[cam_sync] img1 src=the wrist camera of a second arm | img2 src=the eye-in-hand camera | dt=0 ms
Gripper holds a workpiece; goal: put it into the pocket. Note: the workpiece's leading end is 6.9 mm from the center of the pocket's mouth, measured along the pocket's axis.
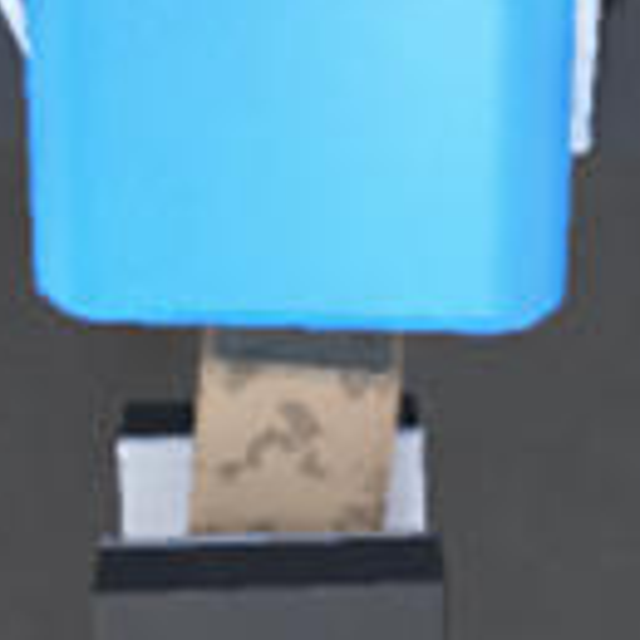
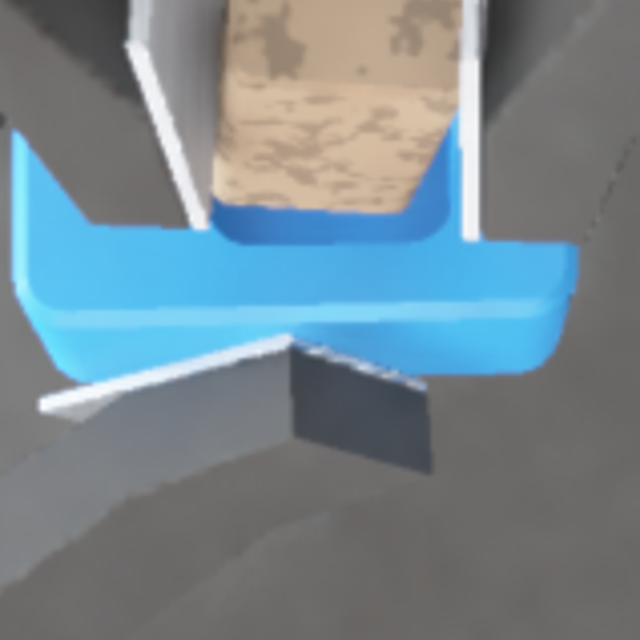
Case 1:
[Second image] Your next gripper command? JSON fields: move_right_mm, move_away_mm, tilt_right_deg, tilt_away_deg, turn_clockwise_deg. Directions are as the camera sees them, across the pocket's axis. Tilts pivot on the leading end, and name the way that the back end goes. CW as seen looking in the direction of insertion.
{"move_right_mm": 1.1, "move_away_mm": 1.7, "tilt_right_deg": -6, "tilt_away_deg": 6, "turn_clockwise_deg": -3}
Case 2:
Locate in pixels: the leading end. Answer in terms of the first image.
(305, 313)
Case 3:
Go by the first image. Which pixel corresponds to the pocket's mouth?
(336, 194)
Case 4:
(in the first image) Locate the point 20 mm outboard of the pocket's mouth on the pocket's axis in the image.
(334, 511)
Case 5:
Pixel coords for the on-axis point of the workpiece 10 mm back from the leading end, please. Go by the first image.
(290, 461)
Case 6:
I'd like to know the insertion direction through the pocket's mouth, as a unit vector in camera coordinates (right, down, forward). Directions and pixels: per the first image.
[0.03, -0.91, -0.40]
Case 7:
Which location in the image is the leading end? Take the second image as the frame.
(312, 136)
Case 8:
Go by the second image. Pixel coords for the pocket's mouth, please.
(328, 148)
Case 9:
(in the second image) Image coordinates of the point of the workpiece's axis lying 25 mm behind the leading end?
(346, 24)
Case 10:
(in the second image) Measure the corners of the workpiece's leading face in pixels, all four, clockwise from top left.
(221, 62), (407, 75), (403, 210), (216, 197)
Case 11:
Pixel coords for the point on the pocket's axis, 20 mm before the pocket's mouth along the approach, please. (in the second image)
(321, 41)
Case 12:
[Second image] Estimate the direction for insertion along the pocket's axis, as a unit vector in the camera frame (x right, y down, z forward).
[-0.04, 0.17, 0.98]
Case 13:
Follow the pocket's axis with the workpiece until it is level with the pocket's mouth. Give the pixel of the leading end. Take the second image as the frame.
(315, 169)
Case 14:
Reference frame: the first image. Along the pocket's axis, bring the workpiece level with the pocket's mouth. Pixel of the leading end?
(305, 198)
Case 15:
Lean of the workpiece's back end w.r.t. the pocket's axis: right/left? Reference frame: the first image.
Left
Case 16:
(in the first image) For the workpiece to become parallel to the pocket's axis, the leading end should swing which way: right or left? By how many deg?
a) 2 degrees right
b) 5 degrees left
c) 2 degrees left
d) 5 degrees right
b
